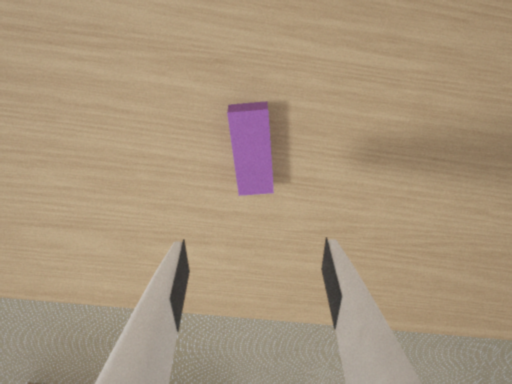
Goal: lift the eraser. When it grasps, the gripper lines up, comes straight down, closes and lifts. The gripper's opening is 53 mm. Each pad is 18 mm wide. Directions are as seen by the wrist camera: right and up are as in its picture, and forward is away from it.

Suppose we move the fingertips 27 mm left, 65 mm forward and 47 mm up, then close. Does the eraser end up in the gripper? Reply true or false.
false
